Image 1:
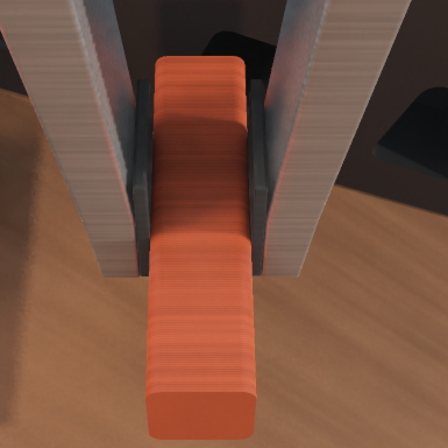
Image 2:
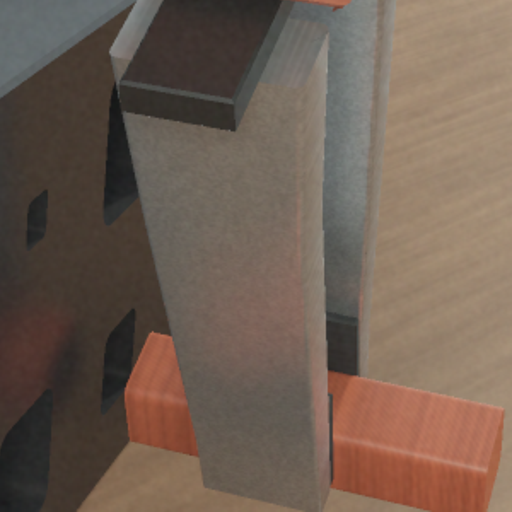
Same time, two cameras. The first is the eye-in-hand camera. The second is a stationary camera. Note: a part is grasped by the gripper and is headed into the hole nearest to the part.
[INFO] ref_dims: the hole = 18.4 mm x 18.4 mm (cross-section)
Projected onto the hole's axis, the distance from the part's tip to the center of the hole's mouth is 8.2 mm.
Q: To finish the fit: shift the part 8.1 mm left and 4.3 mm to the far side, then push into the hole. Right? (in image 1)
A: No. That move goes the wrong way. Turn the part 24° clockwise, as seen from its tail end. Shift the part 8.1 mm right and 4.3 mm to the far side. Then guide it straight in.
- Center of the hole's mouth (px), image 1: (240, 71)
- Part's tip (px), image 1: (200, 87)
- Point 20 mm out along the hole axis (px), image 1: (243, 147)
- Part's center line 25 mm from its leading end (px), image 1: (200, 189)
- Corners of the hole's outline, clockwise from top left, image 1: (218, 27), (302, 54), (261, 112), (181, 88)
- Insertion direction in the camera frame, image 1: [-0.01, -0.83, 0.55]
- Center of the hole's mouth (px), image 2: (118, 361)
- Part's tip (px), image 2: (141, 386)
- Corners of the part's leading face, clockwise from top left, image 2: (152, 327), (158, 382), (130, 446), (123, 390)
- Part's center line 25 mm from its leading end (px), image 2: (261, 413)
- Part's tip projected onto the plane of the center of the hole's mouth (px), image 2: (102, 378)
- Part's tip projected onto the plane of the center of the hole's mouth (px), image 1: (200, 57)
